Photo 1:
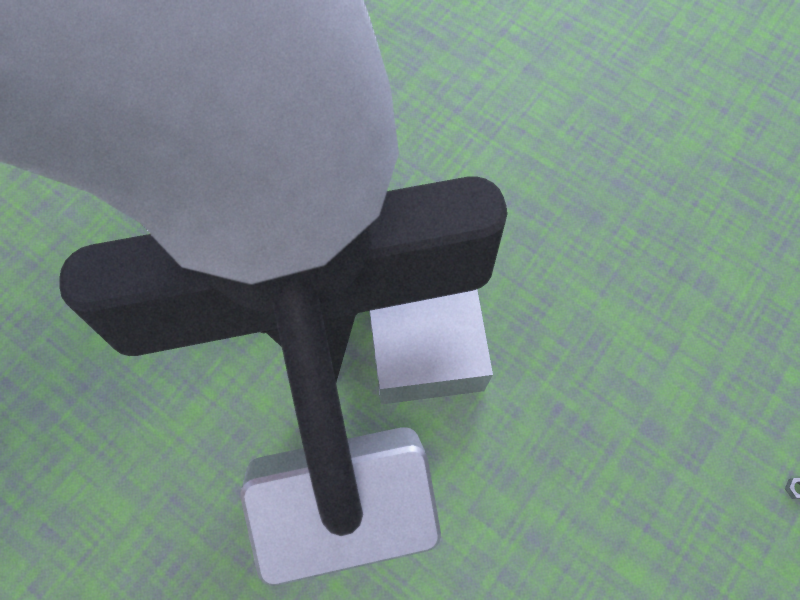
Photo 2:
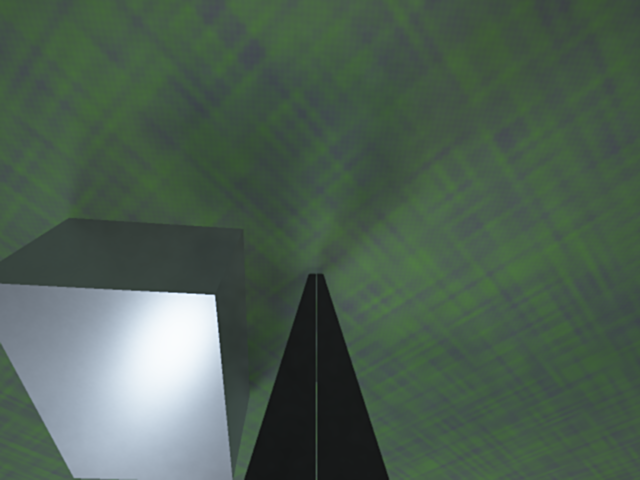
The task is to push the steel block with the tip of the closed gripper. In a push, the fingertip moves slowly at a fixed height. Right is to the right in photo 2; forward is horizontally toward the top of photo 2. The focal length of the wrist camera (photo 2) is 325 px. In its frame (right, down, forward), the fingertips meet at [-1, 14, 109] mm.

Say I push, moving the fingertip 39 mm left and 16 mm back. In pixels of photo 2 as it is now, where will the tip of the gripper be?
[206, 319]

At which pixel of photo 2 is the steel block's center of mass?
[155, 357]

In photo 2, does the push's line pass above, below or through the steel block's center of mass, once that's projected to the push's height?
Through it

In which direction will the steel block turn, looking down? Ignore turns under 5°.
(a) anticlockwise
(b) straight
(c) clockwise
b
